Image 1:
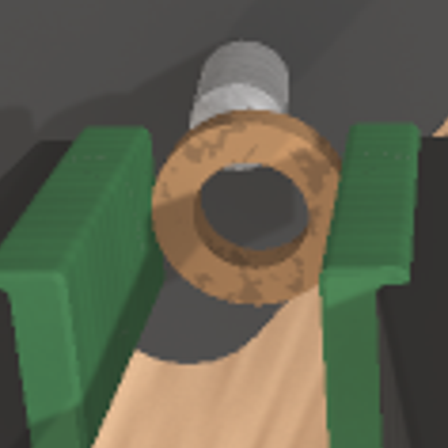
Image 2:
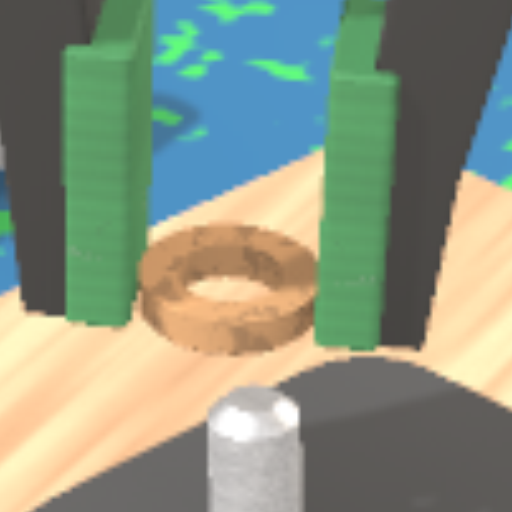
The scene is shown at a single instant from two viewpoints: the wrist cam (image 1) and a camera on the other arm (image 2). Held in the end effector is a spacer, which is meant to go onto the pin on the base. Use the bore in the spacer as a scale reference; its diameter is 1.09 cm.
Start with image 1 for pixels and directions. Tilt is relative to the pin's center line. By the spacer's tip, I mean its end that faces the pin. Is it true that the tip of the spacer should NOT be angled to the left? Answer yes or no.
no

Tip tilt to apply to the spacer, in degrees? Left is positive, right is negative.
+5°

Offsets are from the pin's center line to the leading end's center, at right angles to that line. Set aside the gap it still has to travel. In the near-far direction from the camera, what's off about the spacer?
It's too far from the camera.

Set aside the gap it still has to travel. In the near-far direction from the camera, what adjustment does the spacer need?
Move it nearer the camera.

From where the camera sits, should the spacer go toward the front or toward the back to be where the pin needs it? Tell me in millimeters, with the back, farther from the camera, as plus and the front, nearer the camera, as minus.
-2.0 mm

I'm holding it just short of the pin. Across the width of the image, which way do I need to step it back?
To the left.

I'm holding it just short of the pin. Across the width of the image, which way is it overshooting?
To the right.
